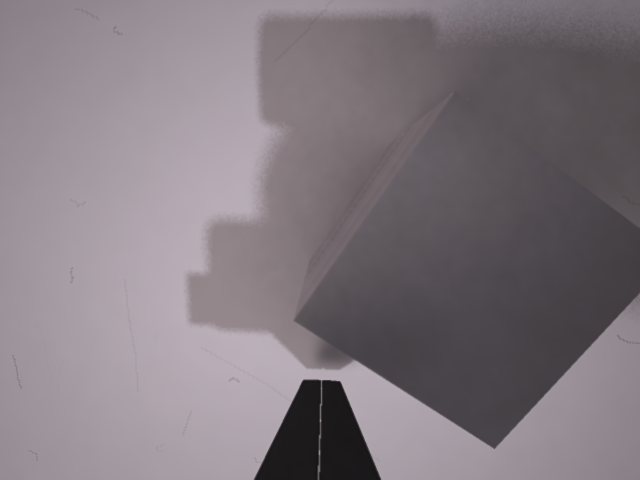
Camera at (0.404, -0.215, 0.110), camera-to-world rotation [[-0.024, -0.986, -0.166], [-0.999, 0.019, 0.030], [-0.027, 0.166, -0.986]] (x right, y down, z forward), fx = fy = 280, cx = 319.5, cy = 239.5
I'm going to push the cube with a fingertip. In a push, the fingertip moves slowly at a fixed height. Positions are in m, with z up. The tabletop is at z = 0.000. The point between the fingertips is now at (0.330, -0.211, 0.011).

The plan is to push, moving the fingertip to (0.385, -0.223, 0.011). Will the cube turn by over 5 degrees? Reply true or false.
true

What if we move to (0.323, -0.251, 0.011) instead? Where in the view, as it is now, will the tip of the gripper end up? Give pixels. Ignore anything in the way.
(423, 400)

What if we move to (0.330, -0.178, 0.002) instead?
(245, 371)
